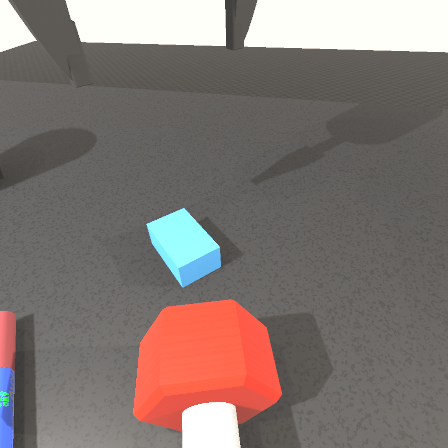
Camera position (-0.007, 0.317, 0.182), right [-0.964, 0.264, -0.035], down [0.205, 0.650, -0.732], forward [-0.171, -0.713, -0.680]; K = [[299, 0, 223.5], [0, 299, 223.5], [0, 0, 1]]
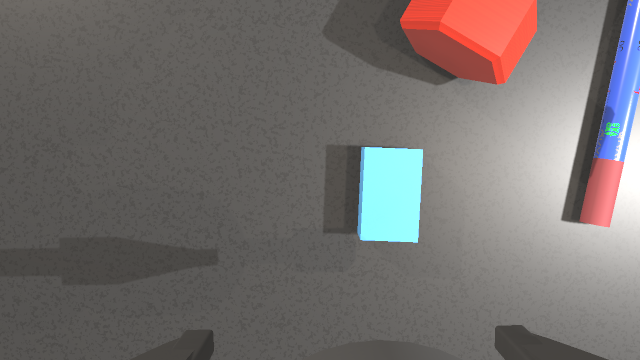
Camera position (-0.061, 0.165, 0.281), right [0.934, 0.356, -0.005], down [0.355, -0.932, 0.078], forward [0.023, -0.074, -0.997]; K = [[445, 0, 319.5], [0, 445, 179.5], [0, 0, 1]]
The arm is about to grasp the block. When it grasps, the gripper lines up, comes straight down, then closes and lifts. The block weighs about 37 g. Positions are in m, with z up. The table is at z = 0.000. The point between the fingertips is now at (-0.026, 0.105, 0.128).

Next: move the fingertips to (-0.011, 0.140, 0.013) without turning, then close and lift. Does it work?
Yes.

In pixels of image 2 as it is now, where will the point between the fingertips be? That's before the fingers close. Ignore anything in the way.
(384, 213)

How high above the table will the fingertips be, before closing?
0.013 m
